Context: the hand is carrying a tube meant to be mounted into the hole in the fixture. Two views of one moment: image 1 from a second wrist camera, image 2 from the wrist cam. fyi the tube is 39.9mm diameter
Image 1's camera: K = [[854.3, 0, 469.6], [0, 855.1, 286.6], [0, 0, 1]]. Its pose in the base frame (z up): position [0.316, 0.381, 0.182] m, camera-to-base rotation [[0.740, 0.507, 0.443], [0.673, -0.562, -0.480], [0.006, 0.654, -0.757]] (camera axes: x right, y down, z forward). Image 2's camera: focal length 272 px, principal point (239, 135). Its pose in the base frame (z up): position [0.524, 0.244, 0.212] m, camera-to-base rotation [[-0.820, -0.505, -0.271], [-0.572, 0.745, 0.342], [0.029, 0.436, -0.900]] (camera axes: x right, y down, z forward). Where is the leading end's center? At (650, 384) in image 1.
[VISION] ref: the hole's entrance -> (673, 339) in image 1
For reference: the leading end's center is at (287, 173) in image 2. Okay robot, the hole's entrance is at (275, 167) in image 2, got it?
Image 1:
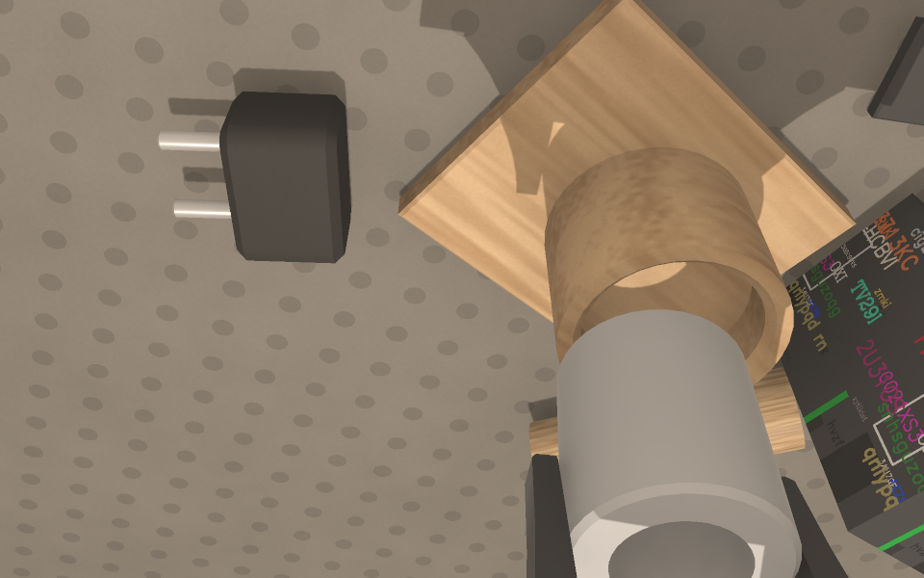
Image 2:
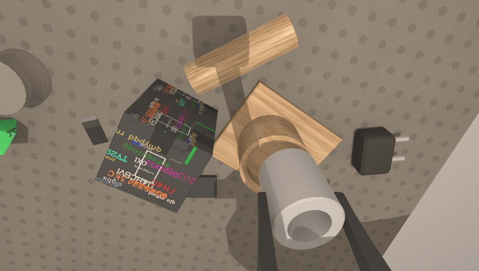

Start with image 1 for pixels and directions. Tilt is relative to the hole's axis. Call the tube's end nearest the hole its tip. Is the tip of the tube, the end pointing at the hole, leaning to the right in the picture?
Yes
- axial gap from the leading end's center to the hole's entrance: 11.5 mm
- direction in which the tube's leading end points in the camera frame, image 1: [0.06, -0.58, 0.81]
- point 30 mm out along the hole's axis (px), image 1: (702, 447)
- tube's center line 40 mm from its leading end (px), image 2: (306, 218)
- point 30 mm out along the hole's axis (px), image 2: (282, 193)
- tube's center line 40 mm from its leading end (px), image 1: (676, 539)
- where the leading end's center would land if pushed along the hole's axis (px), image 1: (642, 345)
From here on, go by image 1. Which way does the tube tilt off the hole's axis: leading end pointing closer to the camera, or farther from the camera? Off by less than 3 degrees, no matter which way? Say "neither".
farther
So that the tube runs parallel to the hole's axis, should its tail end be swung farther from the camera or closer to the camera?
farther
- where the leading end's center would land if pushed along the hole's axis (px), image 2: (284, 164)
